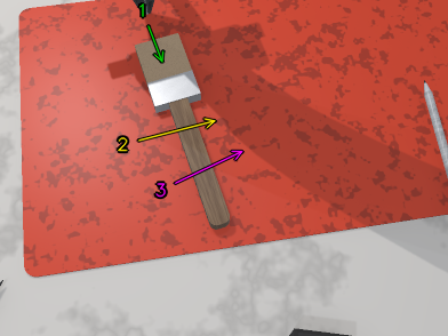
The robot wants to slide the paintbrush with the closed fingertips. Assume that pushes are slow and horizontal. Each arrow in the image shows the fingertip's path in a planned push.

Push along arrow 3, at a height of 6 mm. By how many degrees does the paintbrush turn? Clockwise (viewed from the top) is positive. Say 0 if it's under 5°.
-28
